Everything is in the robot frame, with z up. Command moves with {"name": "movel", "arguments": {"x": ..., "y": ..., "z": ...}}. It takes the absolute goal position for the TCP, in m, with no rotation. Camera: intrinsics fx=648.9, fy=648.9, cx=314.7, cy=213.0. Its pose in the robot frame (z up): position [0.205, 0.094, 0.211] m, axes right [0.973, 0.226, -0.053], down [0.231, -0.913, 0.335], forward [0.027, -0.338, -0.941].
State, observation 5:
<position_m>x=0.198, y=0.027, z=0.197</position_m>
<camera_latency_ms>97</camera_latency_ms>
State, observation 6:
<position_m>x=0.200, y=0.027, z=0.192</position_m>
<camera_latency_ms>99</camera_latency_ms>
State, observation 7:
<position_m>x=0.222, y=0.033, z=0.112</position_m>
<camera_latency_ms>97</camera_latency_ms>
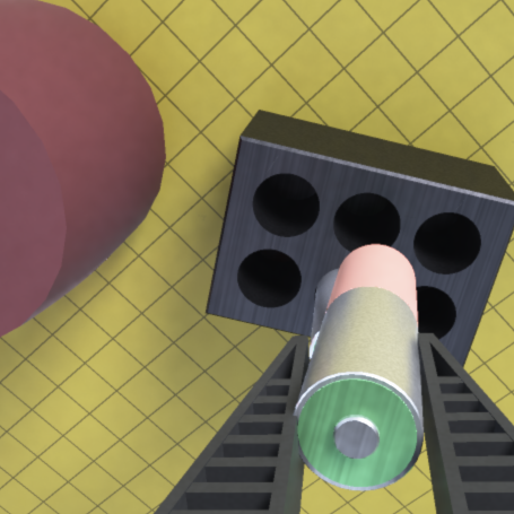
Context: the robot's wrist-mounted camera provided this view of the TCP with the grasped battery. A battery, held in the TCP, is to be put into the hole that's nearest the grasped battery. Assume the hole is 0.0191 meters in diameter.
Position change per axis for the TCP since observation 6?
x=0.022, y=0.006, z=-0.080

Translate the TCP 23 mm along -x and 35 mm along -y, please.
{"name": "movel", "arguments": {"x": 0.199, "y": -0.002, "z": 0.112}}

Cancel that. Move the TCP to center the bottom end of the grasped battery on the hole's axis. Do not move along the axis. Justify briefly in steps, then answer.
Now at x=0.222, y=0.033, z=0.112
Move by x=-0.002, y=0.001, z=0.000
x: 0.222 - 0.002 = 0.220
y: 0.033 + 0.001 = 0.034
z: 0.112 + 0.000 = 0.112
Final answer: {"name": "movel", "arguments": {"x": 0.220, "y": 0.034, "z": 0.112}}
